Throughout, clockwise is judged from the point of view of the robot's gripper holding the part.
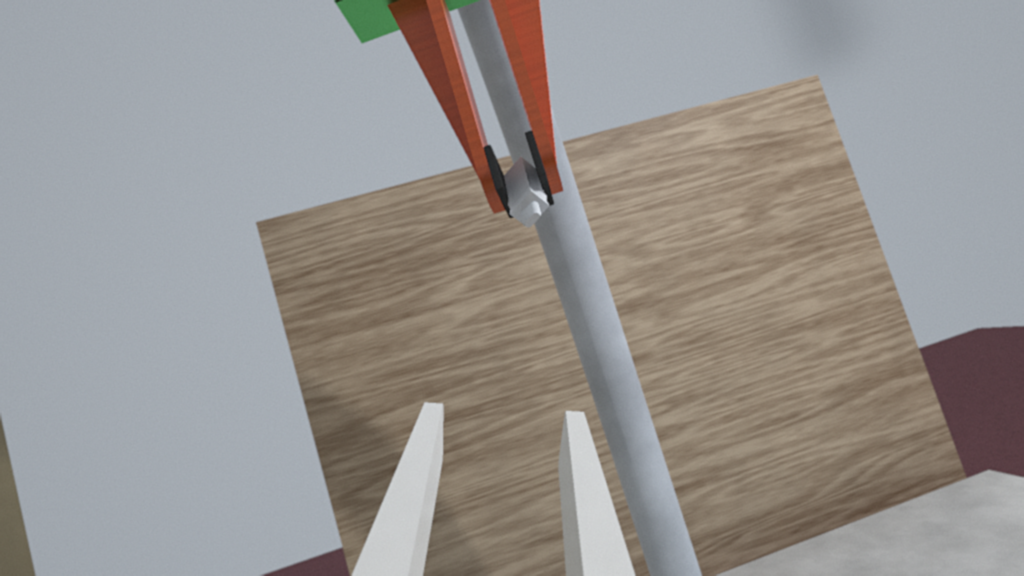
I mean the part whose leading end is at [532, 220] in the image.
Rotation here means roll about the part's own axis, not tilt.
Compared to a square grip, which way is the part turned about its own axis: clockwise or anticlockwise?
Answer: clockwise

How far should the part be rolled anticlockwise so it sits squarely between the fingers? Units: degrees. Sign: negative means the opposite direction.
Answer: 31
